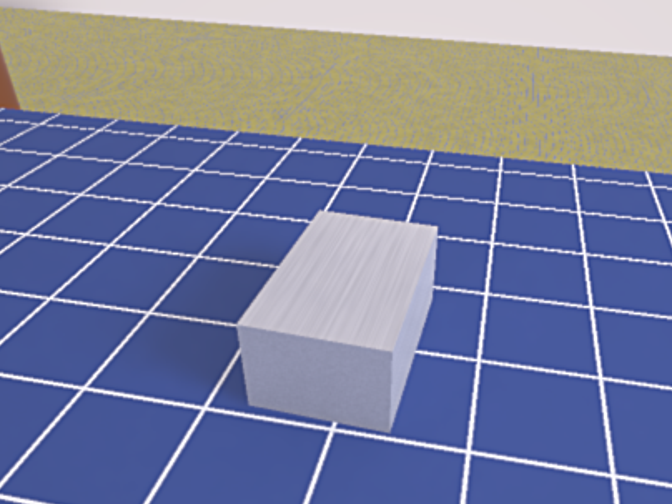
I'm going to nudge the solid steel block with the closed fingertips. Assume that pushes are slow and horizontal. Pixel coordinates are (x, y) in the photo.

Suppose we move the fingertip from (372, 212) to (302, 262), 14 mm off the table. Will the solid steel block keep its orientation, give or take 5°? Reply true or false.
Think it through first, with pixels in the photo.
In the photo, it goes mostly left.
The center of mass is at (350, 309).
The push's line passes above the center of mass.
Pushing left, above the center of mass, turns it counterclockwise.
Answer: false
